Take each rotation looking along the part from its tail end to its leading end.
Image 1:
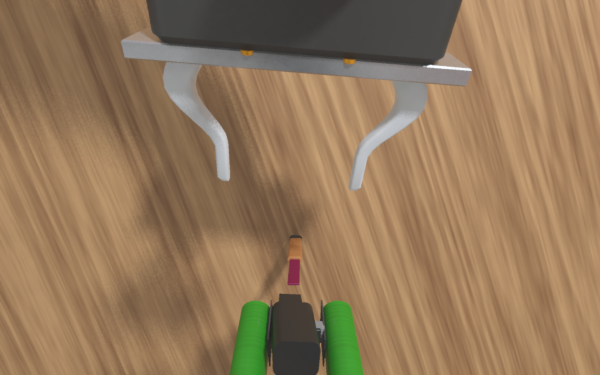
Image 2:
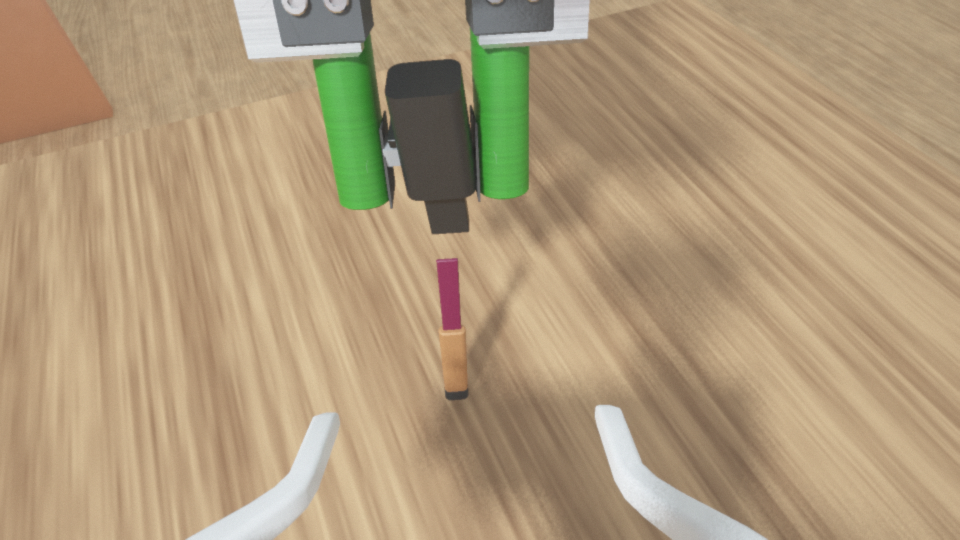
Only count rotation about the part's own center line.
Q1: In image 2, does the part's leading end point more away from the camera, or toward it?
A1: away
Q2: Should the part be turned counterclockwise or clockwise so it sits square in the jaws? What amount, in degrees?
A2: counterclockwise, 5°
